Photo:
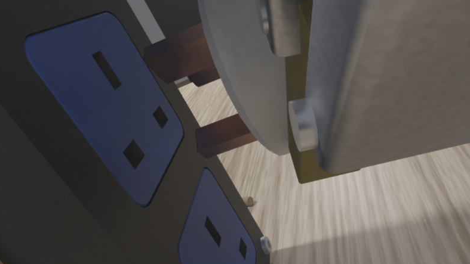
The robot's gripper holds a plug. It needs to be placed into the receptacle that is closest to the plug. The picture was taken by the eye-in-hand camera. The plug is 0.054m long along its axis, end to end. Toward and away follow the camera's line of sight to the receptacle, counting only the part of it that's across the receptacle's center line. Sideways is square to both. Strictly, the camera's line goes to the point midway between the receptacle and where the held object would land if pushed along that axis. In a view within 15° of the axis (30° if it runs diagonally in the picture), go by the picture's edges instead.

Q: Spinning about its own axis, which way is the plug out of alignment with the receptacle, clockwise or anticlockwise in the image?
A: It's out anticlockwise.
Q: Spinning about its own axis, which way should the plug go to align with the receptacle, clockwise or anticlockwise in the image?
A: It should go clockwise.
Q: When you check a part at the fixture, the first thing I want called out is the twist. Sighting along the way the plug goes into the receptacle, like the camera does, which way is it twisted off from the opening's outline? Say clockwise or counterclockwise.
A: counterclockwise
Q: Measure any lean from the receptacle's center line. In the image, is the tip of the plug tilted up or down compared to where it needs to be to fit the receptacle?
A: up
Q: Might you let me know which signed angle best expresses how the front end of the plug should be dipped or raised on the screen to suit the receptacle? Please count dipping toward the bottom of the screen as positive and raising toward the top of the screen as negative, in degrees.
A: +2°
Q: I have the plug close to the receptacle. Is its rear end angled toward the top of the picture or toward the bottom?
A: Bottom
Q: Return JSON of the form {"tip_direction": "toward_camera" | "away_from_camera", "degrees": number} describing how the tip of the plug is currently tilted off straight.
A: {"tip_direction": "away_from_camera", "degrees": 2}
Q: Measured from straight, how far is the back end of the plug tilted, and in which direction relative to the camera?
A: 2°, toward the camera
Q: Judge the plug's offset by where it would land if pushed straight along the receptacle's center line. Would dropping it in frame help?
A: No
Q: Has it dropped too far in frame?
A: Yes
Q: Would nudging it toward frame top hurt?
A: No
